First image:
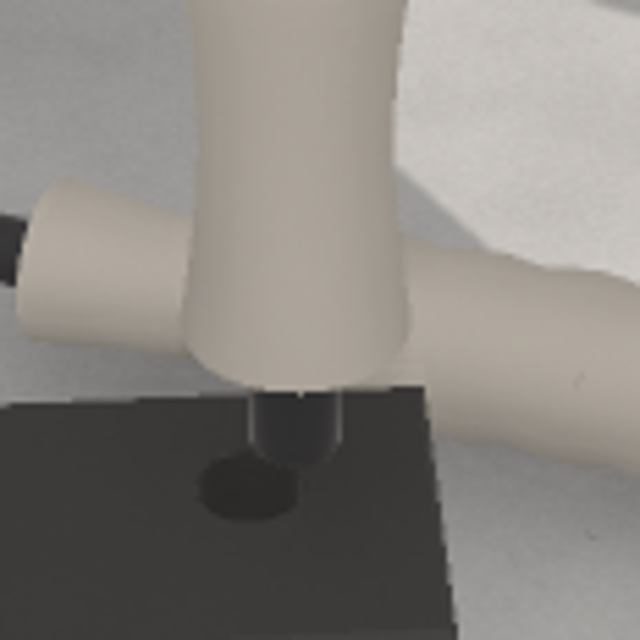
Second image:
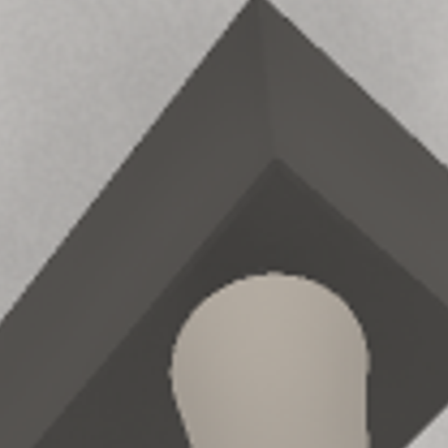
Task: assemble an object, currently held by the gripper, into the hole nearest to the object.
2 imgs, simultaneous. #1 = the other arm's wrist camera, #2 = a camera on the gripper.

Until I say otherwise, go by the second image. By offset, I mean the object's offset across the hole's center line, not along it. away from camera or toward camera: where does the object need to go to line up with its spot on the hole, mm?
away from camera, 5 mm
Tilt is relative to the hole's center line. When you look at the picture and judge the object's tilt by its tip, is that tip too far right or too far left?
The tip is too far left.
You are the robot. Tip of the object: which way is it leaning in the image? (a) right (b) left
b
